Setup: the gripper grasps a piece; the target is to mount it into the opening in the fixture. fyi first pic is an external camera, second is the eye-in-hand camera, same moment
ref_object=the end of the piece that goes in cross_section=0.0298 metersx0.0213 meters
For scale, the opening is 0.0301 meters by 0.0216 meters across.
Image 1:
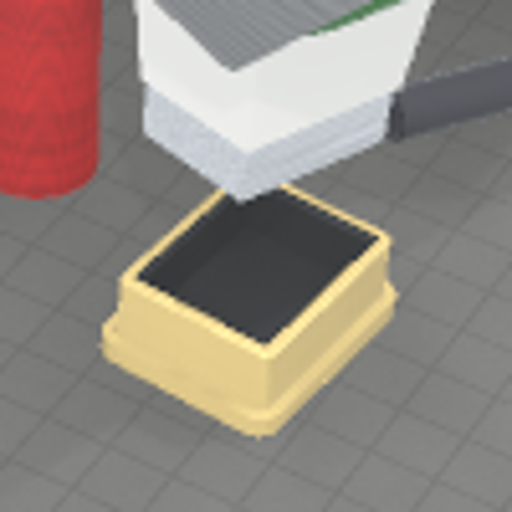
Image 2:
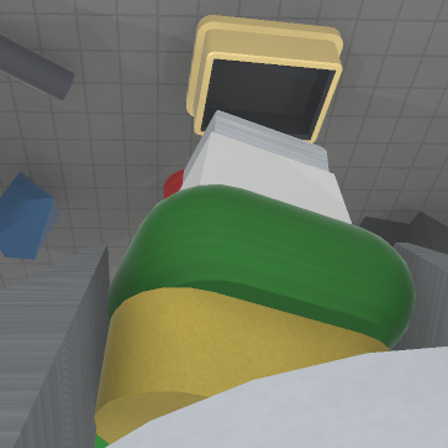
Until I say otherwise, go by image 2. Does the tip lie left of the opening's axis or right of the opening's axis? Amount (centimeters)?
left, 0.5 cm

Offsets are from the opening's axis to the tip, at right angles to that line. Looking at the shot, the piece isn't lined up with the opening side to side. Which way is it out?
Left

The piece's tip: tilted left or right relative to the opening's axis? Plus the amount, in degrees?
right, 5°

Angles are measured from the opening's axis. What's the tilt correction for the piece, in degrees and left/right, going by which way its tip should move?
5° left

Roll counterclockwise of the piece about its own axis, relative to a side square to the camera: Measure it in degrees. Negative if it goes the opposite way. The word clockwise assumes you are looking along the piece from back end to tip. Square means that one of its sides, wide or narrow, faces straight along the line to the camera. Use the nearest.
-26

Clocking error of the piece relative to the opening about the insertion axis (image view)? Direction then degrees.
CW 14 deg

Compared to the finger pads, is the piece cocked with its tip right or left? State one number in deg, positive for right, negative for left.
+5

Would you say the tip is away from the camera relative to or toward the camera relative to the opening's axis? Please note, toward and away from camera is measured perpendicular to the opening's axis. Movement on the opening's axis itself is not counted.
away

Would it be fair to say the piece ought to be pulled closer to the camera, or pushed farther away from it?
pulled

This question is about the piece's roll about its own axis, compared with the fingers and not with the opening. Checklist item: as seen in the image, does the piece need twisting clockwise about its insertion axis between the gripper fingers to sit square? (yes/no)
No

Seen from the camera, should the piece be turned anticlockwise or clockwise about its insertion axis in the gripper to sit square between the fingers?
Anticlockwise
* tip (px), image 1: (262, 139)
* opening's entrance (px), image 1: (257, 256)
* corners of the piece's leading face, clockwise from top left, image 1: (146, 135), (283, 79), (377, 143), (241, 202)
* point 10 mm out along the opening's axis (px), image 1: (264, 205)
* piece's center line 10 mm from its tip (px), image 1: (271, 82)
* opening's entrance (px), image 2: (265, 102)
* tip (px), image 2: (253, 157)
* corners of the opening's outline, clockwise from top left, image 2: (216, 62), (331, 73), (308, 137), (204, 128)
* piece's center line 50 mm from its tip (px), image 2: (252, 325)
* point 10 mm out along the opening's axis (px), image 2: (269, 126)
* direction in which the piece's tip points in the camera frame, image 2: [0.07, -0.79, 0.61]
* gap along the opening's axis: 1.8 cm
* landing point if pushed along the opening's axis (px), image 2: (247, 112)
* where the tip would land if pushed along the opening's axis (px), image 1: (250, 232)

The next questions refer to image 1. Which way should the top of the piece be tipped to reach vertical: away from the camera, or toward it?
toward

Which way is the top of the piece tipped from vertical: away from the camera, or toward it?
away

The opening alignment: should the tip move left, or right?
right

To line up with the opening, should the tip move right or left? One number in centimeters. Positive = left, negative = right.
-0.2
